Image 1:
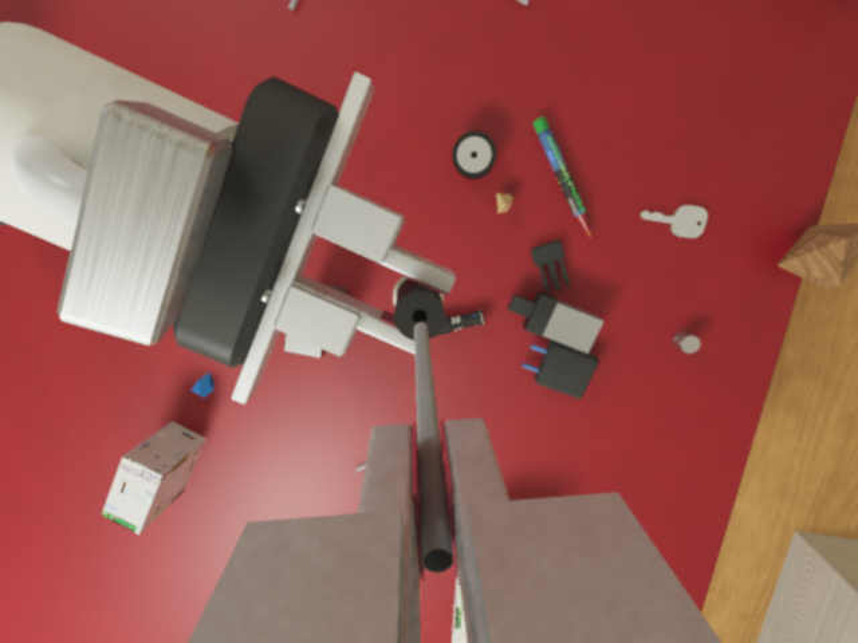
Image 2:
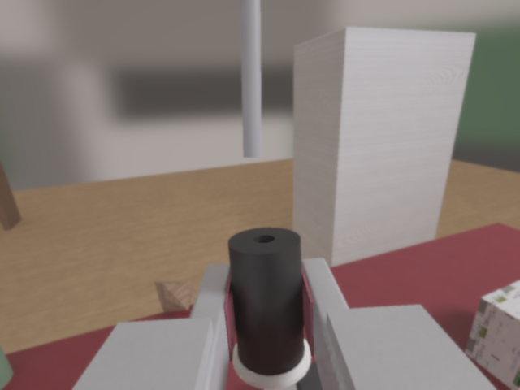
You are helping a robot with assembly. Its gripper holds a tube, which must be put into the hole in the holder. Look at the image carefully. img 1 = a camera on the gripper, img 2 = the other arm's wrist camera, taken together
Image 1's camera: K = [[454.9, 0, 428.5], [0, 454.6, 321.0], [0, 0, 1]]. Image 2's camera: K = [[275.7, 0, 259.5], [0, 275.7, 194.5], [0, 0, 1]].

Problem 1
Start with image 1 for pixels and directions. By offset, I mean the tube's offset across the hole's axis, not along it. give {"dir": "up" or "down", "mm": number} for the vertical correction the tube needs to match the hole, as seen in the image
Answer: {"dir": "down", "mm": 2}
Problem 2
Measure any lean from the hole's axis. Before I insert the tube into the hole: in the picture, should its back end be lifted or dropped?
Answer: Lifted
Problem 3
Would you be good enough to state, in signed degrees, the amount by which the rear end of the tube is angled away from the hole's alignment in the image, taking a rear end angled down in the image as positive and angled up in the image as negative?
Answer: +4°
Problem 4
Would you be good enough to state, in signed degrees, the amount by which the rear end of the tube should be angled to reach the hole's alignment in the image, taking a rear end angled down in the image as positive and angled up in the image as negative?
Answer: -4°
